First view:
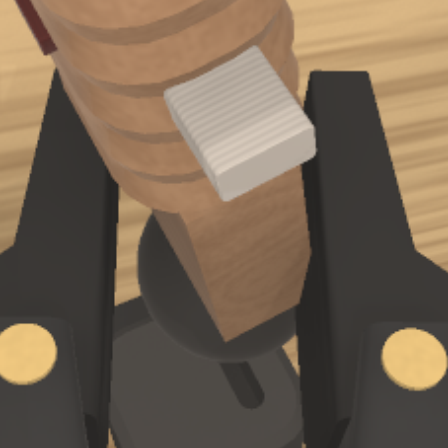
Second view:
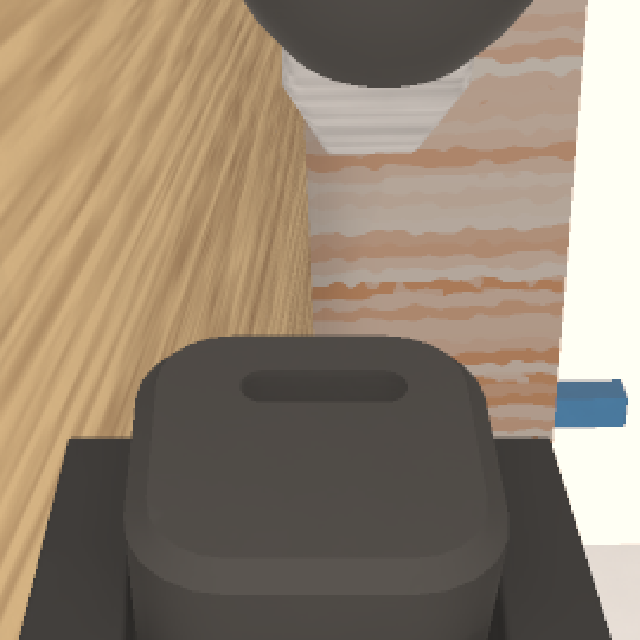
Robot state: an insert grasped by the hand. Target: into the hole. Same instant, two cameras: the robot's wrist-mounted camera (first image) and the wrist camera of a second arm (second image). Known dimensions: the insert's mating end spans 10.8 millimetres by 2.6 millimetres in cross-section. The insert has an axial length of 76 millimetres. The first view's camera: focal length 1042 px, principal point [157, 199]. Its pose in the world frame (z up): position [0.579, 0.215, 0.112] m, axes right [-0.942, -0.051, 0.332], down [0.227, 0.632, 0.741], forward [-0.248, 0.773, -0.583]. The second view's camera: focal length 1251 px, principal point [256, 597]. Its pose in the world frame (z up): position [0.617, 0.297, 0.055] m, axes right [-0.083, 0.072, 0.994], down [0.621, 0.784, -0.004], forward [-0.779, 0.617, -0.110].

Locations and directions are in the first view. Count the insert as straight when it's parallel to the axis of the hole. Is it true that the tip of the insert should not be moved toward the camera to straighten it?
No

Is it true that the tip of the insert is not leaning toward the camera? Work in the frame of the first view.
Yes

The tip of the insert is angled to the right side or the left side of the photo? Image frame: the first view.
It is angled to the right side.

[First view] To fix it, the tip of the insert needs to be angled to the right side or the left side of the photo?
It needs to be angled to the left side.

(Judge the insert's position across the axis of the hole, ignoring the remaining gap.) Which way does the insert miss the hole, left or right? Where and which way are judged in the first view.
right

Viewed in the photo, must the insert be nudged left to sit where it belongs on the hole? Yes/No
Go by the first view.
Yes

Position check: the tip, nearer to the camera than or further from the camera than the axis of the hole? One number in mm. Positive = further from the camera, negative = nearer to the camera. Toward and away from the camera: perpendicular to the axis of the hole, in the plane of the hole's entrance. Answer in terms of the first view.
-2

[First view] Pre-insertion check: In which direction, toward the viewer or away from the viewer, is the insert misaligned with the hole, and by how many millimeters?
Toward the viewer, 2 mm

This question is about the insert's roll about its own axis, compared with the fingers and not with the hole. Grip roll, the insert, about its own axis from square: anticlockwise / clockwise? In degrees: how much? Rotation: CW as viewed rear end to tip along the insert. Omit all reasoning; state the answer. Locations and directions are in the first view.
26° anticlockwise
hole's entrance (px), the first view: [237, 370]
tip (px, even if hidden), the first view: [244, 328]
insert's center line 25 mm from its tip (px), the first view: [218, 235]
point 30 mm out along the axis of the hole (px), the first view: [235, 268]
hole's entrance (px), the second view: [323, 385]
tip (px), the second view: [371, 146]
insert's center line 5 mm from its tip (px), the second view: [377, 69]
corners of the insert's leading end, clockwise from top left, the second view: [323, 140], [416, 138], [418, 152], [325, 154]
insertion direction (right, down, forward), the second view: [0.00, 0.67, 0.74]
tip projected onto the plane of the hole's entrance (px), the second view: [353, 385]
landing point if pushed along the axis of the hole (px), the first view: [244, 383]
